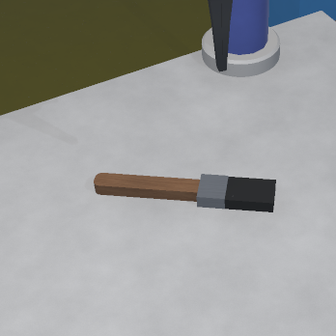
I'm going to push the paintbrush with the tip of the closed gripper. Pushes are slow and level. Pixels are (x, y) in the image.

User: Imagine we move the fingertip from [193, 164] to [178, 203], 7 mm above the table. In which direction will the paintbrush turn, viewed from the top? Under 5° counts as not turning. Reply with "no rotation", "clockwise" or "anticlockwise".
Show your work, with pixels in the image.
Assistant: In the image, it goes mostly down.
The center of mass is at [194, 190].
The push's line passes left of the center of mass.
Pushing down, left of the center of mass, turns it counterclockwise.
Answer: anticlockwise
